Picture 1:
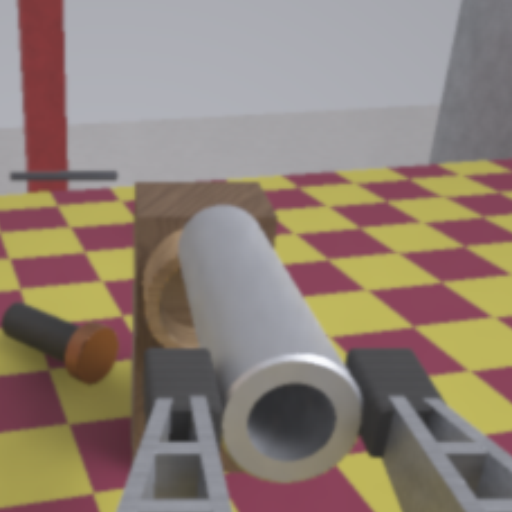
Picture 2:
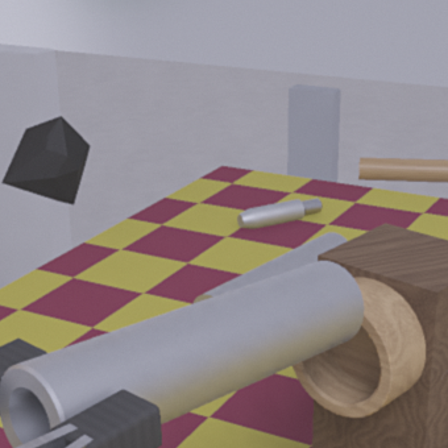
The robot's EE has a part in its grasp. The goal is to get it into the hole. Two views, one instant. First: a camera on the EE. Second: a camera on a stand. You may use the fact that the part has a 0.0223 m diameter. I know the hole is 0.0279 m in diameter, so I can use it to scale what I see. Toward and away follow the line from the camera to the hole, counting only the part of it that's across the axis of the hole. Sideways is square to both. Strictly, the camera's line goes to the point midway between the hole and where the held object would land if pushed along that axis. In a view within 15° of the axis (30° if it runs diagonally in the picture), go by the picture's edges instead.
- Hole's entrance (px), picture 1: [209, 305]
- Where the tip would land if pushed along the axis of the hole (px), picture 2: [342, 295]
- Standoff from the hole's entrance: 5.9 mm
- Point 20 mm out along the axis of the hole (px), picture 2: [290, 385]
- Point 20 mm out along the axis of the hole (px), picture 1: [217, 338]
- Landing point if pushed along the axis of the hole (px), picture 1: [218, 239]
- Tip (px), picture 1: [220, 247]
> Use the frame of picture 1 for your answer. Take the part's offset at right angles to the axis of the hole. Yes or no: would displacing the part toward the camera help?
No
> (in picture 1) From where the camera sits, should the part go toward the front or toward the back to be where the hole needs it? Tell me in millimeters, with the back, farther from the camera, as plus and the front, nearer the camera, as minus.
+18.0 mm
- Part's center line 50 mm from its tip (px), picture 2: [194, 355]
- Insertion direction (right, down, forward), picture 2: [0.68, -0.32, 0.66]
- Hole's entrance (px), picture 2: [336, 357]
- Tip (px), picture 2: [328, 302]
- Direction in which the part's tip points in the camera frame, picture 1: [0.01, -0.43, 0.90]
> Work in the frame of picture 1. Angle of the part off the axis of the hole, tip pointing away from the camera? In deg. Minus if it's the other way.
5
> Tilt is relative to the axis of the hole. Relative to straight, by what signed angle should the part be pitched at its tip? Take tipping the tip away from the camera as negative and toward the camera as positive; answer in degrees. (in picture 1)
+5°
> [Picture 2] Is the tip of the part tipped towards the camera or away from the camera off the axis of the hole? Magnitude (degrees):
Away, 3°
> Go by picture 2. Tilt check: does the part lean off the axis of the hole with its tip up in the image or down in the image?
Down
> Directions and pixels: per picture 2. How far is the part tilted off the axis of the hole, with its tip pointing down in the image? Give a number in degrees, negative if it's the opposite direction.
4
